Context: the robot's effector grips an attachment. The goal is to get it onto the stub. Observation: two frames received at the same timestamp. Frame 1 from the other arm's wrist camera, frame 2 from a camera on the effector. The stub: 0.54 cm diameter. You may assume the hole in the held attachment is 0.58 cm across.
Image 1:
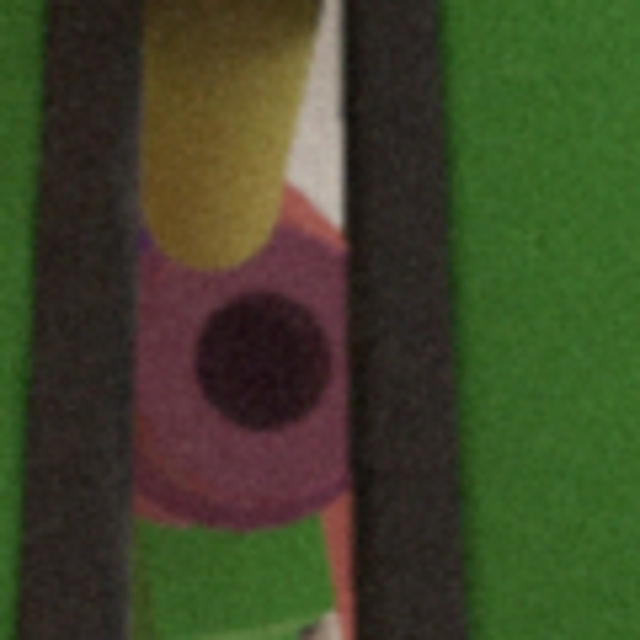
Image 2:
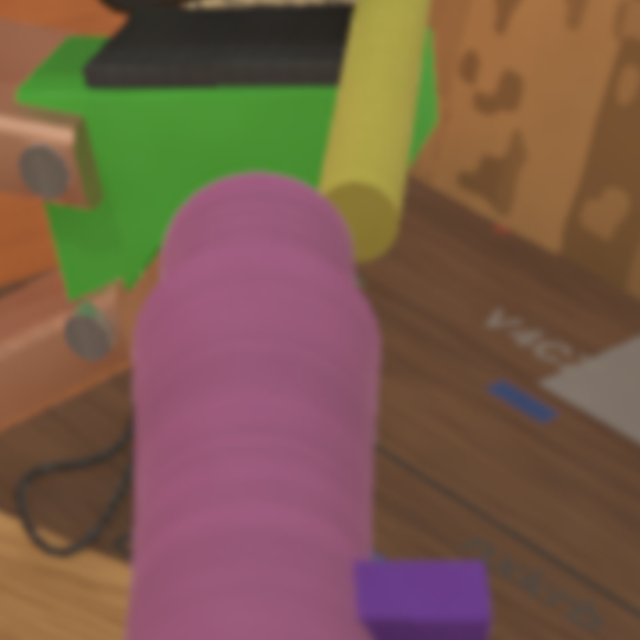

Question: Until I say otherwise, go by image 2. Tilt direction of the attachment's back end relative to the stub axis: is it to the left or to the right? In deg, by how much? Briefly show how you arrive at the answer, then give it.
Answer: Leading end at (257, 260)
30 mm back along its center line: (251, 612)
If it were straight, that would be at (180, 592)
The difference has a component of 73.2 px to the right
At about 20.42 px/mm, that's 73.2 / 20.42 = 3.6 mm
Its back end leans asin(3.6 / 30) = 7° that way, so its leading end points to the left
Answer: 7 degrees right
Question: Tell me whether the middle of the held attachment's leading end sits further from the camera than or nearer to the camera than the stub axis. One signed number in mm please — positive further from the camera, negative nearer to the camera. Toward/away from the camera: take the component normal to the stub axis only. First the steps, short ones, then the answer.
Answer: Image 2: leading end at (257, 260), stub at (355, 222)
Image 1: leading end at (263, 360), stub at (209, 202)
Let g be the gap along the axis, d the offset away from image 2's camera, and s the offset to the right in image 2
s ≈ -5.4 mm
In image 2 it looks 3.0 mm out along the axis: 0.49 g + 0.87 d + 0.04 s = 3.0
In image 1 it looks 3.0 mm across the axis (right is positive): -0.9 d - 0.43 s = 3.0
Solving: g = 7.9 mm, d = -0.8 mm
Answer: -0.8
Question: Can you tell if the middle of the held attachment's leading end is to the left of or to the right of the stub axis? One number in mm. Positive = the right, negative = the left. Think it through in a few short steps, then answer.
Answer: Leading end at (257, 260), stub at (355, 222)
Gap along the axis ≈ 7.7 mm
Pushed straight on, it lands at (273, 193)
Its miss has a component of 86.4 px to the left
Scale that way ≈ 15.96 px/mm
Offset = 86.4 / 15.96 = 5.4 mm
Answer: -5.4
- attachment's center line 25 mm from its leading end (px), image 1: (213, 388)
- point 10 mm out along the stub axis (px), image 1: (203, 254)
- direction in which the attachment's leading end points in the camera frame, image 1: [0.07, -0.24, -0.97]
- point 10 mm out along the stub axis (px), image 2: (340, 311)
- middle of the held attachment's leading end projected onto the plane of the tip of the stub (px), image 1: (272, 327)
